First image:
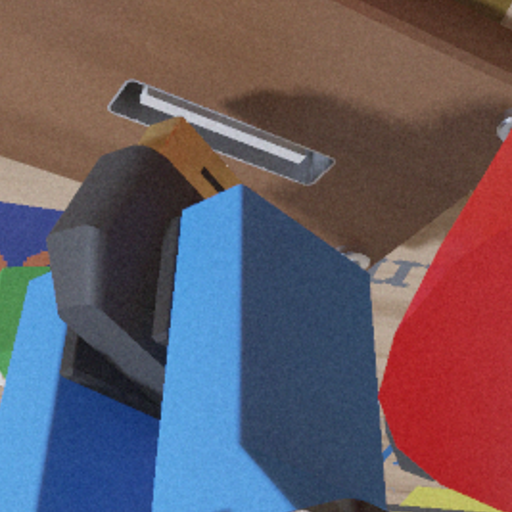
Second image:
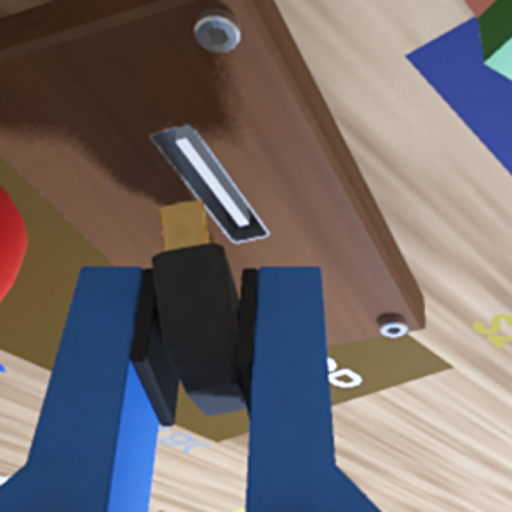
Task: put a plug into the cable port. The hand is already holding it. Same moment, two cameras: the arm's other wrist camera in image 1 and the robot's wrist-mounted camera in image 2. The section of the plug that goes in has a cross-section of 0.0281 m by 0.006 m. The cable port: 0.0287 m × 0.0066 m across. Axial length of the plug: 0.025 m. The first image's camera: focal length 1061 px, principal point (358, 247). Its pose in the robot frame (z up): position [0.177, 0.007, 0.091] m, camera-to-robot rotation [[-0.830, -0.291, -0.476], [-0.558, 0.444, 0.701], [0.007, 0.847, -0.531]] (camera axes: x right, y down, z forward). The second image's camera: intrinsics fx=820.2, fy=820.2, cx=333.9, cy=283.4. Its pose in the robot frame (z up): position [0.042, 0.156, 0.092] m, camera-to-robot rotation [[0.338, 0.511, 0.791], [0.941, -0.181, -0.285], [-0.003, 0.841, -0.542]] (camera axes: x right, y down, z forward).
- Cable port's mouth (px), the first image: (225, 135)
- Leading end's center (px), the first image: (240, 203)
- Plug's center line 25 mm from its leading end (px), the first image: (150, 372)
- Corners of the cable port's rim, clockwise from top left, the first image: (129, 79), (335, 160), (309, 185), (107, 109)
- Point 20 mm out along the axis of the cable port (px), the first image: (215, 272)
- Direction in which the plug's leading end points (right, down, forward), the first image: [0.32, -0.74, 0.59]
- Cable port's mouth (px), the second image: (214, 189)
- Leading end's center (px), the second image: (193, 237)
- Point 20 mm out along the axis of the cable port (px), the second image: (203, 294)
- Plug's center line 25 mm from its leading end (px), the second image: (219, 398)
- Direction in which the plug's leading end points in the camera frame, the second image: [-0.20, -0.94, 0.28]
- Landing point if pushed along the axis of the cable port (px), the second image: (200, 184)
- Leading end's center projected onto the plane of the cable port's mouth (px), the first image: (244, 134)

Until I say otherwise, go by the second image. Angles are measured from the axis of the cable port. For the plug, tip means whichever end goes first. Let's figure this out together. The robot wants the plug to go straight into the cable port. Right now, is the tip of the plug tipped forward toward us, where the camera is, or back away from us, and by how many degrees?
Forward toward us, 14 degrees.

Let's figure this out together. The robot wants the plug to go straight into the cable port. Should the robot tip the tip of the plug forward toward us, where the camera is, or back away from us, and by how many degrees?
Back away from us, 14 degrees.

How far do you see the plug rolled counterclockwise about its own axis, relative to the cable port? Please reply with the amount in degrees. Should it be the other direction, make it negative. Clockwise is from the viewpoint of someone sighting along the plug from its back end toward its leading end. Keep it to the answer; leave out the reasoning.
-20

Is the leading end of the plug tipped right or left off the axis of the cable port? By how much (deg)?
Left, 15°

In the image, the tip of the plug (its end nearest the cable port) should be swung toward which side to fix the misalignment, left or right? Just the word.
right

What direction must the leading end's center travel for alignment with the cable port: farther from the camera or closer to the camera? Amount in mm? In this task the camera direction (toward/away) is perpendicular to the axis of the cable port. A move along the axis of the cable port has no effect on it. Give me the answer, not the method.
Farther, 1 mm

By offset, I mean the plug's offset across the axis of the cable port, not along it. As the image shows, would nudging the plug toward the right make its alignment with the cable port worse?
No
